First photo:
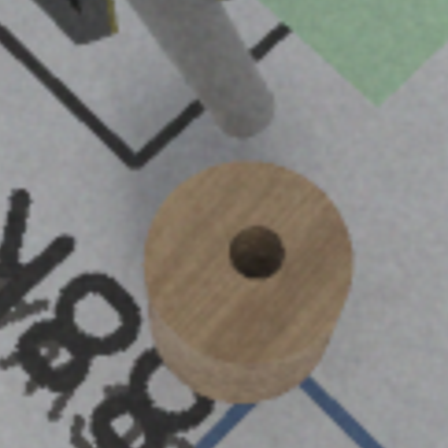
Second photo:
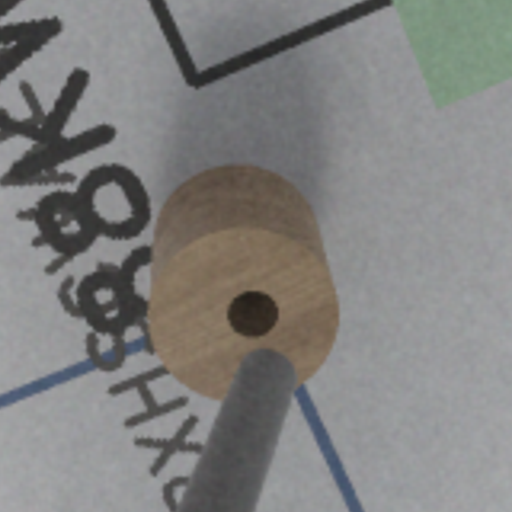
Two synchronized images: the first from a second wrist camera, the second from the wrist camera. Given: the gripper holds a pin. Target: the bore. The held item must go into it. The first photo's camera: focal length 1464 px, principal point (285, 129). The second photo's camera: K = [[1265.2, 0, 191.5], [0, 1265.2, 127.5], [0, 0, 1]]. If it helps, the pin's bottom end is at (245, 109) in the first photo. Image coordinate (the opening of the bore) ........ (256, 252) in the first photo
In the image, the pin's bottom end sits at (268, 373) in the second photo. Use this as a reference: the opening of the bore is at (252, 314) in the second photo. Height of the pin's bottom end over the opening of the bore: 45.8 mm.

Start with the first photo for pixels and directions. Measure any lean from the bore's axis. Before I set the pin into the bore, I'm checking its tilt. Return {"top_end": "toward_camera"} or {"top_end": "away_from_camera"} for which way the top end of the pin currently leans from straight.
{"top_end": "toward_camera"}

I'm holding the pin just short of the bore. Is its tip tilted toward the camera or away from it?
Away from the camera.

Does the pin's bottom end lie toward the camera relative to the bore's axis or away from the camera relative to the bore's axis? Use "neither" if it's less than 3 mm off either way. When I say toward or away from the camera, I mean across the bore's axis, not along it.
away

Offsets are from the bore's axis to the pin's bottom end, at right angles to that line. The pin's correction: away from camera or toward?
Toward the camera.

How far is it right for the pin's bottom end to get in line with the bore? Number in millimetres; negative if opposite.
5.0
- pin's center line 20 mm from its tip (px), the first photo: (219, 69)
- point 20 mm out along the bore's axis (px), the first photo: (261, 220)
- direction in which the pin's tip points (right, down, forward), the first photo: [0.16, 0.28, 0.95]
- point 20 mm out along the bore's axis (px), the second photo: (258, 360)
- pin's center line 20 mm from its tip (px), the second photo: (245, 434)
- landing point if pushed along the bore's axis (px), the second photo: (254, 264)
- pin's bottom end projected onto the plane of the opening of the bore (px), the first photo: (236, 200)
